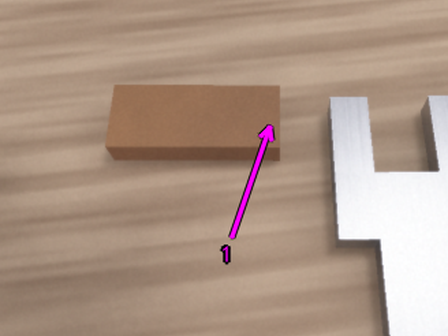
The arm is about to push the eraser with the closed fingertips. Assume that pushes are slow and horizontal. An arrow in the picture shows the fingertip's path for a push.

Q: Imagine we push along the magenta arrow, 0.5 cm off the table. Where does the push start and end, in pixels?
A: From [232, 236] to [269, 127]

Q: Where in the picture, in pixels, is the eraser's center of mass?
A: [197, 122]

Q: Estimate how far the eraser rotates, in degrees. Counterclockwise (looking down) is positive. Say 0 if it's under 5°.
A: 22
